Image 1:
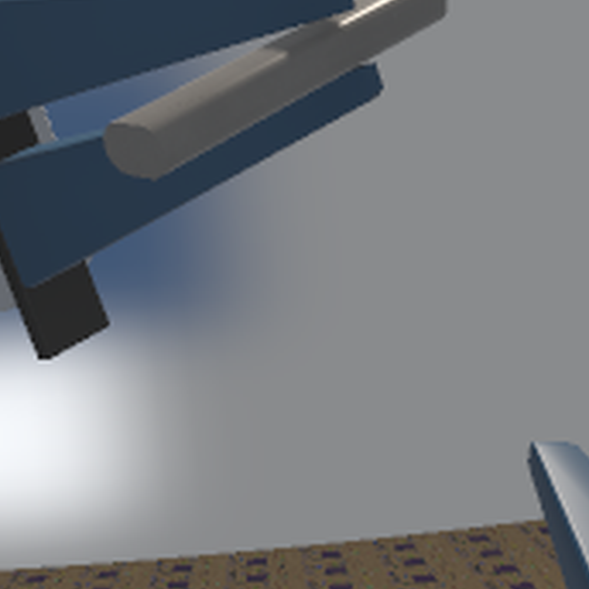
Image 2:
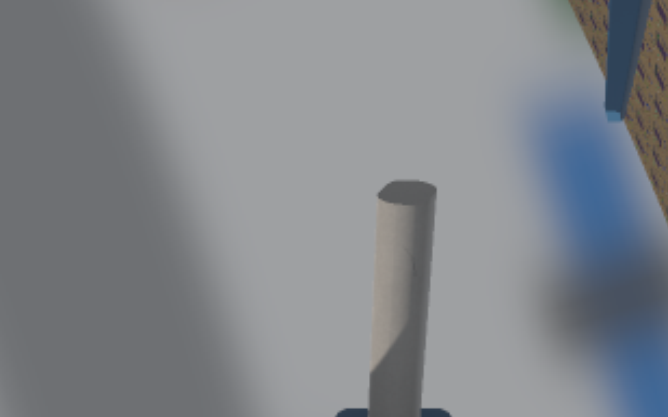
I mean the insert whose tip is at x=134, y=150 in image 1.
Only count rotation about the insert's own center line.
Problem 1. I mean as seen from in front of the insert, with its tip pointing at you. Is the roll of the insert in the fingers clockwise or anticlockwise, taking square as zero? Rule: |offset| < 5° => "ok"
Clockwise
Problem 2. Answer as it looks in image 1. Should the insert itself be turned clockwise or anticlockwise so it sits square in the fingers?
Anticlockwise
